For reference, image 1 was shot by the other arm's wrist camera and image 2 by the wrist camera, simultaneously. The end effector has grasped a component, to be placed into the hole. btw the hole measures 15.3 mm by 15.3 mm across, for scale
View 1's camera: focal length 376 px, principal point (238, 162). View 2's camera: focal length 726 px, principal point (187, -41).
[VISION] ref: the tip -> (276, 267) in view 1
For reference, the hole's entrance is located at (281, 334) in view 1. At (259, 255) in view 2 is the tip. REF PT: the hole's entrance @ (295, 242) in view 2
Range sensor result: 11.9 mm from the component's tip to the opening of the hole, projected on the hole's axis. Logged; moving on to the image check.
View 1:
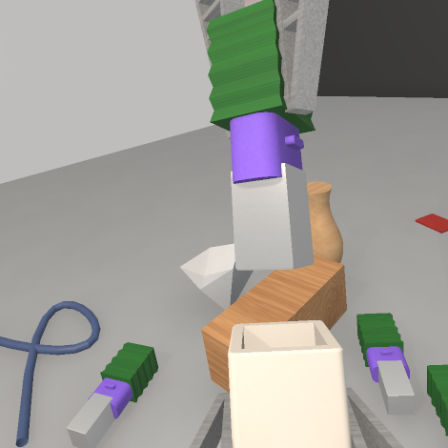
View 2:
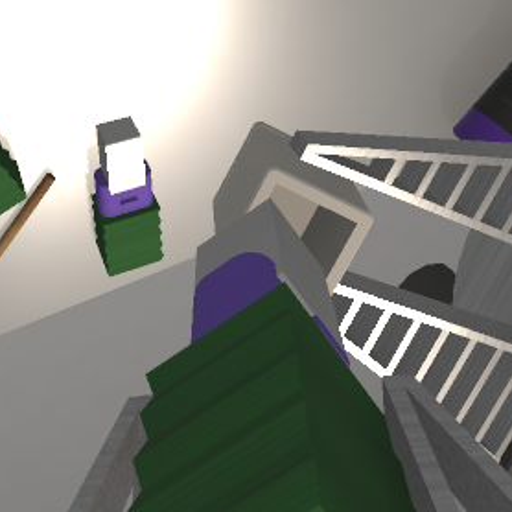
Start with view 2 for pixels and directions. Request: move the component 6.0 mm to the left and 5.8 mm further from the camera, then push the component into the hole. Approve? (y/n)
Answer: No. That move goes the wrong way. Swing the component's back end 2° to the right, pivoting on its tip. Turn it 27° anticlockwise, as seen from its back end. Move the component 6.0 mm to the right and 5.8 mm further from the camera. Then push it straight in.
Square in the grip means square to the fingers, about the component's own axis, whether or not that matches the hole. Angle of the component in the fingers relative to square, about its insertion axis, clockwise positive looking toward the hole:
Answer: -31°
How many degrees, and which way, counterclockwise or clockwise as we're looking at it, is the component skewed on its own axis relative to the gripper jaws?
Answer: 31 degrees counterclockwise
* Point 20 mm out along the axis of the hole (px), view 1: (273, 231)
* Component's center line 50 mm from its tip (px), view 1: (261, 62)
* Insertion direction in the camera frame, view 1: [0.05, 0.98, -0.16]
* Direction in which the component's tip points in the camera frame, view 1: [0.05, 0.98, -0.21]
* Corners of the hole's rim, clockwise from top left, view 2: (276, 183), (357, 223), (314, 300), (233, 261)
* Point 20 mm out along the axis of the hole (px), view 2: (317, 314)
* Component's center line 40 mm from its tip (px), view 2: (283, 464)
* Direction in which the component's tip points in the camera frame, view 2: [0.04, -0.09, 1.00]
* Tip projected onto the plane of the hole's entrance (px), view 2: (252, 218)
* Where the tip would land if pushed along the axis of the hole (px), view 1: (280, 323)
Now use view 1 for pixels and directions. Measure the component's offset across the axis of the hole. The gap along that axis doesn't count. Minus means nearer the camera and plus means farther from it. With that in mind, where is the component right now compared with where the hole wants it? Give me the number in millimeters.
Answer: +8.4 mm
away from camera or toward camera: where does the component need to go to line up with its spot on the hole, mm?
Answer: toward camera, 8.4 mm
